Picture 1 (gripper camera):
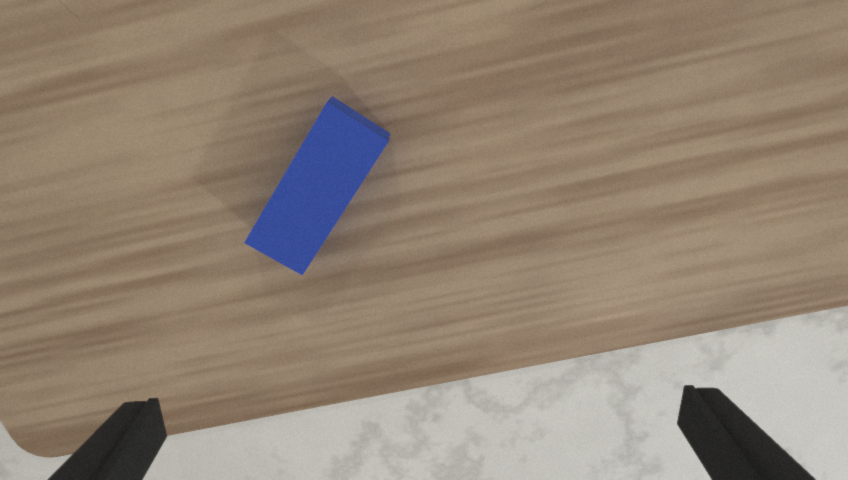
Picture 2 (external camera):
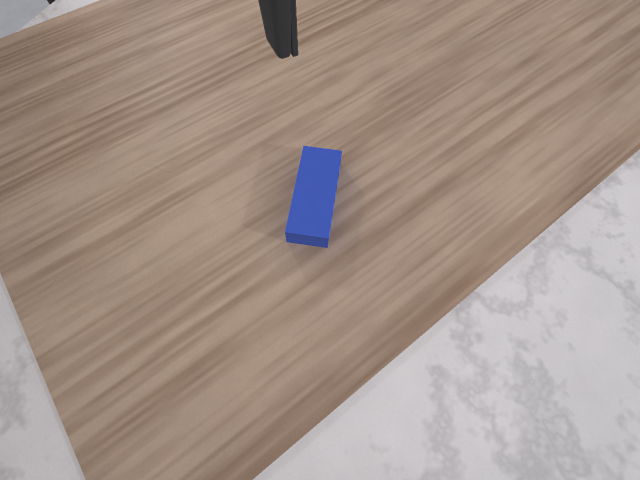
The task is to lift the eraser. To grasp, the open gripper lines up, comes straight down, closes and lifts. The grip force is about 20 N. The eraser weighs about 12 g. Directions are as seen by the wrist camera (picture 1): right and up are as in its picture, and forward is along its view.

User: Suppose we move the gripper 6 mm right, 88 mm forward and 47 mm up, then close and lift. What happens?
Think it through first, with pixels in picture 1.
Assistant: Open fingertips: [303, 190] and [578, 185]
Their height above the table: 6 mm
Way in: a finger hits the eraser at [298, 207].
Answer: A finger hits the eraser on the way in.
